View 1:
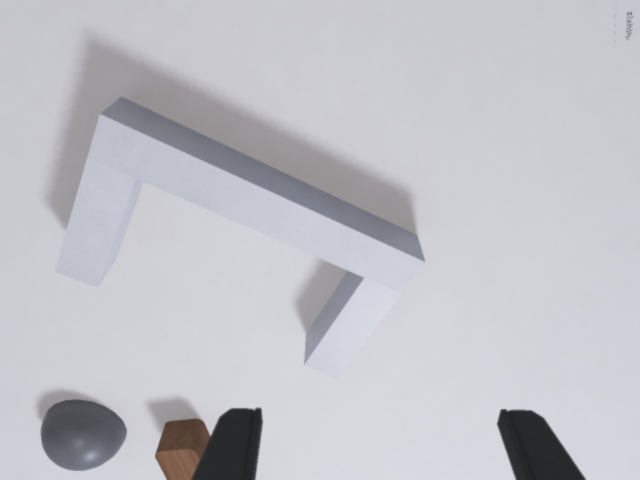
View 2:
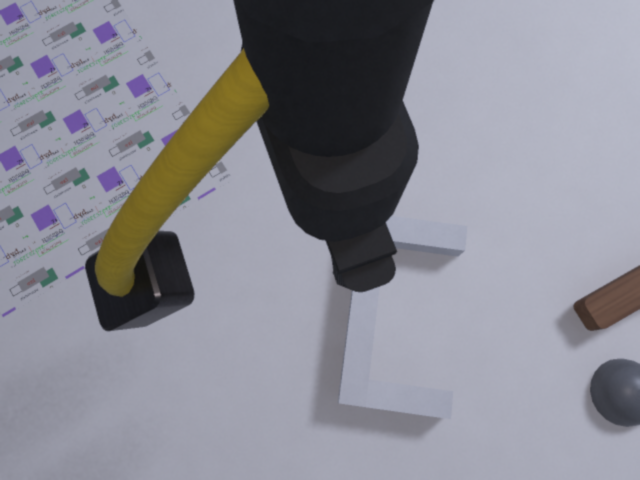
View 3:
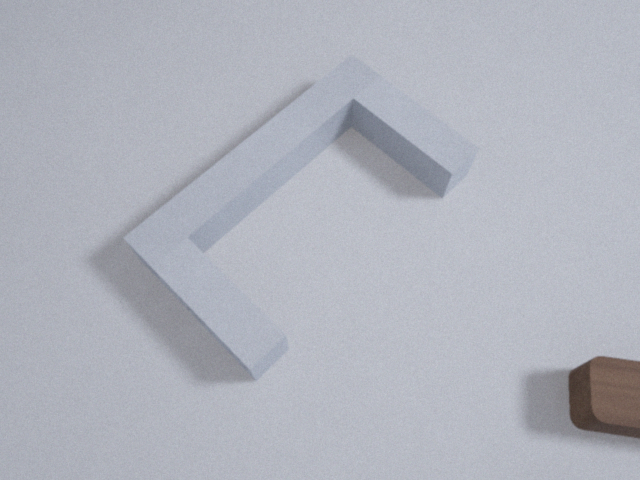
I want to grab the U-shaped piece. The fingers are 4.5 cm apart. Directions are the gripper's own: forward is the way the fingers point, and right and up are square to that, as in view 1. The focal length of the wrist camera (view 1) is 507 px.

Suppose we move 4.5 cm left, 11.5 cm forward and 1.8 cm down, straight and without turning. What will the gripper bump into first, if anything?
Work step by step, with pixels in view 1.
Path of the gripper's tip: (379, 415) to (240, 212)
Height above the table: 14.4 cm to 2.9 cm
Nothing is in the way.
Answer: Nothing

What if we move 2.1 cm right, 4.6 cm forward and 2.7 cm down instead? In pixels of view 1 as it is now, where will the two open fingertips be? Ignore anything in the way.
(357, 350) and (509, 350)

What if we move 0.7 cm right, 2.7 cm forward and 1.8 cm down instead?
(307, 374) and (483, 375)

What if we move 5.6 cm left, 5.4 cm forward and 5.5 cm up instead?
(28, 58) and (225, 57)
